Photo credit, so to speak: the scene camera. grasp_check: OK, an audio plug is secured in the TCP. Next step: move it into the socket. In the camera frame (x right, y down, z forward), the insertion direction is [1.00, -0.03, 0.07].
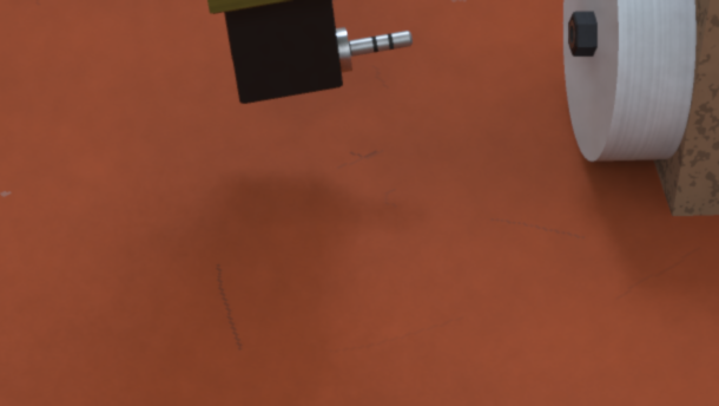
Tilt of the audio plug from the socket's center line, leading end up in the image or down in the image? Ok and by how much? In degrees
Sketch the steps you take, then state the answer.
Leading end at [411, 38]
10 mm back along its center line: [366, 45]
If it were straight, that would be at [366, 39]
The difference has a component of 6.7 px down in the image
At about 4.6 px/mm, that's 6.7 / 4.6 = 1.5 mm
Its tail end leans asin(1.5 / 10) = 9° that way, so its leading end points up in the image
=> Up, 9°
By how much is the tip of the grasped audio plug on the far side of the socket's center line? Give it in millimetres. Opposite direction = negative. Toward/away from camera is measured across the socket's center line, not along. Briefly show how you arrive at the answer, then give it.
Leading end at [411, 38], socket at [572, 34]
Gap along the axis ≈ 35.6 mm
Pushed straight in, it lands at [572, 34]
Its miss has a component of 0.0 px closer to the camera
Scale that way ≈ 0.96 px/mm
Offset = 0.0 / 0.96 = 0.0 mm
=> 0.0
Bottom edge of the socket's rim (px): [572, 43]
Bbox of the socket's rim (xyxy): [570, 25, 573, 43]
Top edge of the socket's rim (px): [571, 25]
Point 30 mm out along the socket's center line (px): [436, 37]
